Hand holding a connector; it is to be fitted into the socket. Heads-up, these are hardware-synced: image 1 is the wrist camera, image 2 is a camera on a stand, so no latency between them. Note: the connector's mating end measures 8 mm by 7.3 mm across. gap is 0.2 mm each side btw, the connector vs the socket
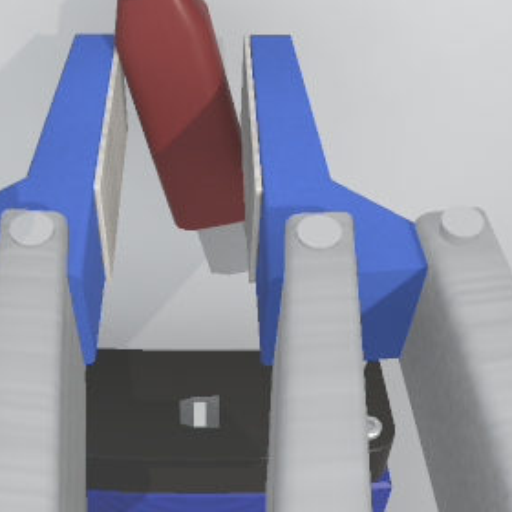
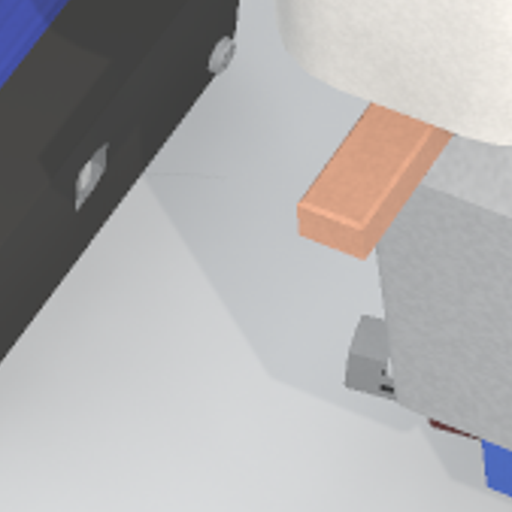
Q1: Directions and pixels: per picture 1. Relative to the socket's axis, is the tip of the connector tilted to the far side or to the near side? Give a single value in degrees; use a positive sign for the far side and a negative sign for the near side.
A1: 1
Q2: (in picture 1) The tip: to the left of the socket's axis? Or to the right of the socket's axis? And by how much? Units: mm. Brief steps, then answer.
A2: Tip at [233, 258], socket at [199, 411]
Gap along the axis ≈ 43.1 mm
Pushed straight in, it lands at [228, 411]
Its miss has a component of 28.3 px right
Scale that way ≈ 5.14 px/mm
Offset = 28.3 / 5.14 = 5.5 mm
Answer: 5.5 mm right
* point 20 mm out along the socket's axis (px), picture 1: [199, 349]
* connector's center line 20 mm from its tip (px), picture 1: [204, 167]
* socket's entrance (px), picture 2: [91, 174]
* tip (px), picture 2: [353, 347]
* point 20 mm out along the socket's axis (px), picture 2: [221, 240]
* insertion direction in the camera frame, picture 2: [-0.86, -0.44, 0.26]
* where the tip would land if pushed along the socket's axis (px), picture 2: [70, 203]
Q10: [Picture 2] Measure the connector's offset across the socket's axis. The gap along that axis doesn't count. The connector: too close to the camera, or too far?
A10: Too close
